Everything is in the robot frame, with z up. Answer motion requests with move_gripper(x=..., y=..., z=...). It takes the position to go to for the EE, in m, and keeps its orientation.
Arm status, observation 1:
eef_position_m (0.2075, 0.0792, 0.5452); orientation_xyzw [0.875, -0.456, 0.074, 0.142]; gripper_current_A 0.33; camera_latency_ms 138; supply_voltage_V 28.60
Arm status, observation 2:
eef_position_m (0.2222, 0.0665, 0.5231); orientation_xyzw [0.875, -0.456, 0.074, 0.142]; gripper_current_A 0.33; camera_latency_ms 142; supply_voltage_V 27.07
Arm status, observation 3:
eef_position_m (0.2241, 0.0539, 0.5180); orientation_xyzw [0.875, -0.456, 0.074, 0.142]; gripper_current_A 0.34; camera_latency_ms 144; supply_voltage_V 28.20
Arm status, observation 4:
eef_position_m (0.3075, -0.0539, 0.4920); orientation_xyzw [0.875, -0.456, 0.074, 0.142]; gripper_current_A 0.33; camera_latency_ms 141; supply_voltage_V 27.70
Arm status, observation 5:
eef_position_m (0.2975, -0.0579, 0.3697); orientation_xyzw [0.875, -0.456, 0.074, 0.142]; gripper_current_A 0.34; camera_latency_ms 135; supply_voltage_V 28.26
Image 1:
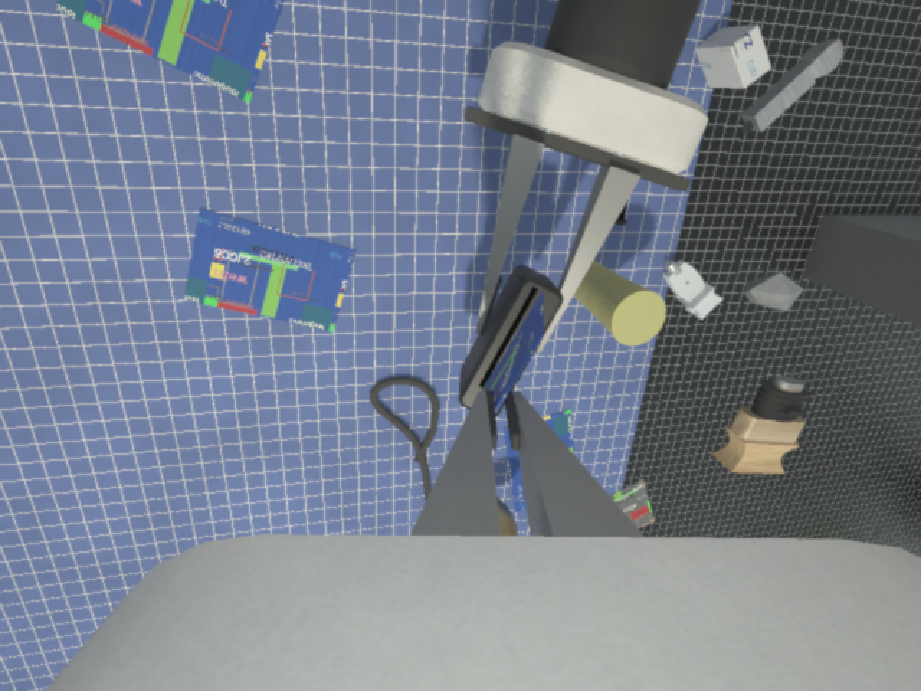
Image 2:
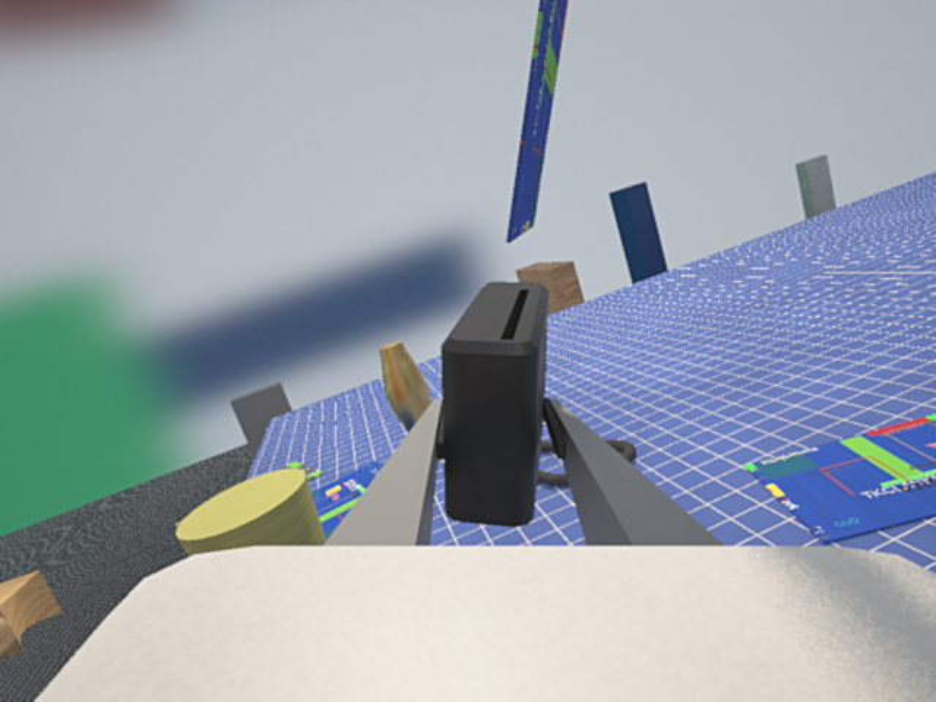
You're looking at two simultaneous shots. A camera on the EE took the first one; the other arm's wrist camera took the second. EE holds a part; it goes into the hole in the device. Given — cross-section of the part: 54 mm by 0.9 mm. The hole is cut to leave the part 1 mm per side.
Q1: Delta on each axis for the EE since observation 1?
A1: (0.0900, -0.1371, -0.1755)
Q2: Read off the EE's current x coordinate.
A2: 0.2975
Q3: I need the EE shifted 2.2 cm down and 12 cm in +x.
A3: move_gripper(x=0.4175, y=-0.0579, z=0.3477)
